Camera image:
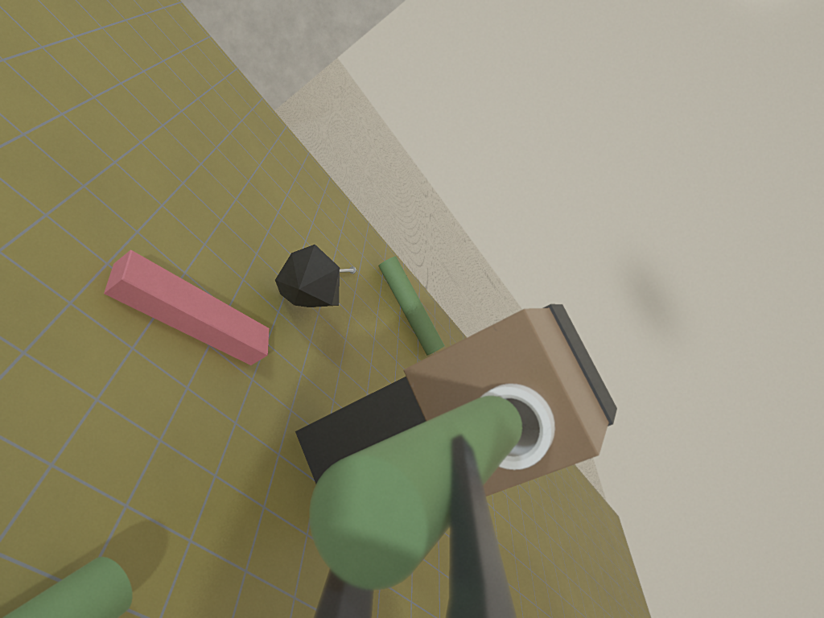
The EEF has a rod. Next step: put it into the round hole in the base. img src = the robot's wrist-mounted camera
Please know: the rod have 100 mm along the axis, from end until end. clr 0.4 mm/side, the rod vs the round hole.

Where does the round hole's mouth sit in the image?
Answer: (509, 427)
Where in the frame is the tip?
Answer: (492, 425)
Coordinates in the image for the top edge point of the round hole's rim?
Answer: (509, 398)
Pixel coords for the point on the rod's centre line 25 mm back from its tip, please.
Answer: (475, 437)
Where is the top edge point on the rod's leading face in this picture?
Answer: (492, 395)
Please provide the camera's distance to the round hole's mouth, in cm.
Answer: 18.5 cm
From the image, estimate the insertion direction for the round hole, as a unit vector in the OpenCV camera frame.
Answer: [0.41, -0.01, 0.91]
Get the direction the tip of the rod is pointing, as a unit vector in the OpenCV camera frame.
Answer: [0.34, 0.07, 0.94]
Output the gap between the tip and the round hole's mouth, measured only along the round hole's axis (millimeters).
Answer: 8.0
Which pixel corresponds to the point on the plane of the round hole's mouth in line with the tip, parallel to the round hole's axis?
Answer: (498, 420)
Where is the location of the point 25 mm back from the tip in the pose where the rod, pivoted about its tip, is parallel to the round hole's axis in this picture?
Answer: (469, 443)
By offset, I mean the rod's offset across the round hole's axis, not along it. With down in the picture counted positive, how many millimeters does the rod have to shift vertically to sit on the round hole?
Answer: 2.3 mm
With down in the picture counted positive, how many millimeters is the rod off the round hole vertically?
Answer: -2.3 mm
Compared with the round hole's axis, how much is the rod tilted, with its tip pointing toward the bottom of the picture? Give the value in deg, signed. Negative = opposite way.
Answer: 4
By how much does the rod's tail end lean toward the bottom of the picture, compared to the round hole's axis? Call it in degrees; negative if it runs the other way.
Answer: -4
